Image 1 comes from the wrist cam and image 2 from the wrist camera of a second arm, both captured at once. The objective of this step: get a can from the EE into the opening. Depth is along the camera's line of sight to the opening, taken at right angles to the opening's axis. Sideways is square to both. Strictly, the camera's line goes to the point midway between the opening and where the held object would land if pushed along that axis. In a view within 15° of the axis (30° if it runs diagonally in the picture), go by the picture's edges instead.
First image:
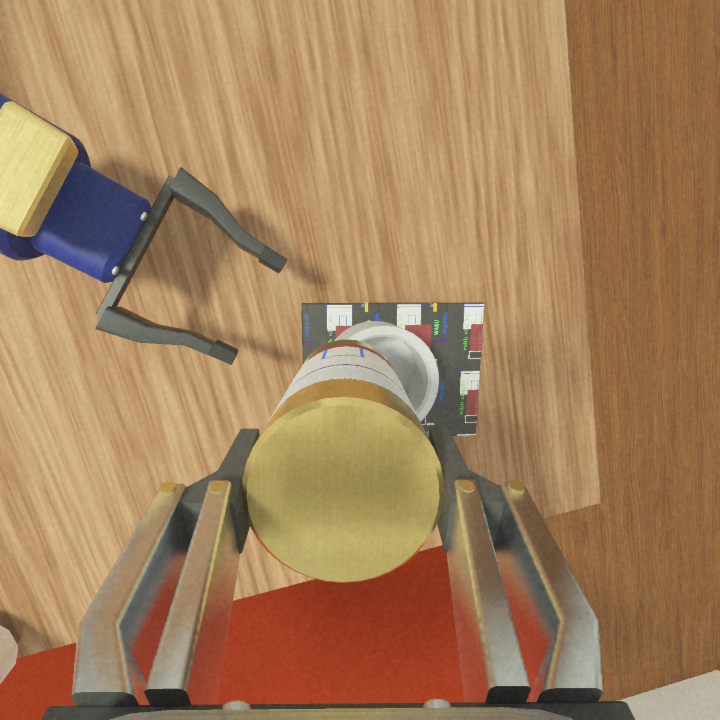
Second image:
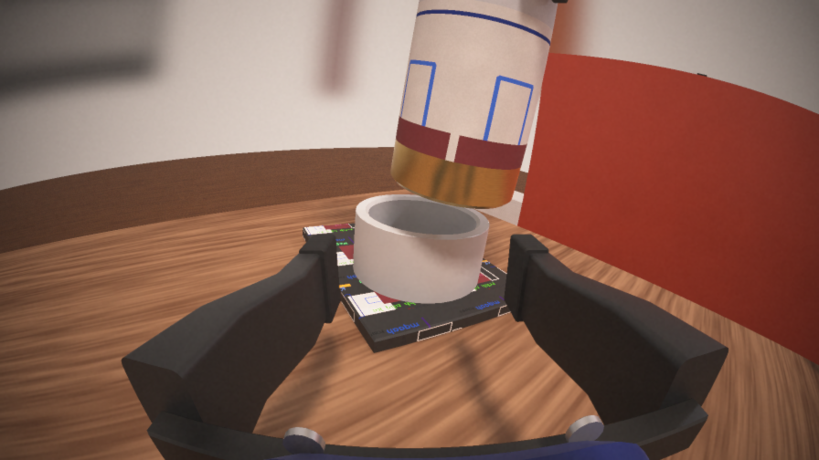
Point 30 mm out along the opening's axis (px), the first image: (392, 394)
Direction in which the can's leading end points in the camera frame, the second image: [-0.16, 0.88, 0.44]
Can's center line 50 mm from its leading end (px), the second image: (471, 90)
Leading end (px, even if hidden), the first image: (347, 388)
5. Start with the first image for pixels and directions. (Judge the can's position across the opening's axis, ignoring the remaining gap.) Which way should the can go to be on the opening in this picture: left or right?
right
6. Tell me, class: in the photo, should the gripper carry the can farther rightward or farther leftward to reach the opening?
It should carry it farther rightward.
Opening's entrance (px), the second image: (423, 212)
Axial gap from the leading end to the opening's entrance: 26 mm
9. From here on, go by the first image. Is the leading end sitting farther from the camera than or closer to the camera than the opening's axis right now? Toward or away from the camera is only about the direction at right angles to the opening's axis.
Closer
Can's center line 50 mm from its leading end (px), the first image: (346, 413)
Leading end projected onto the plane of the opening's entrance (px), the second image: (444, 229)
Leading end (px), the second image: (451, 184)
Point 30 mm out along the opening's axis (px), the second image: (429, 165)
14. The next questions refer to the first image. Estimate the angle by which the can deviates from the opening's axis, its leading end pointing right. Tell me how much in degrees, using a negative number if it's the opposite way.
6
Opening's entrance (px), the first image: (383, 383)
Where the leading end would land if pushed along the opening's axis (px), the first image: (343, 379)
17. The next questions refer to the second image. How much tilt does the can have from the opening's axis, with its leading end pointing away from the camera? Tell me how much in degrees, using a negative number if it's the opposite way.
5
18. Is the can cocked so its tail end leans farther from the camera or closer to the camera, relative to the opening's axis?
Closer
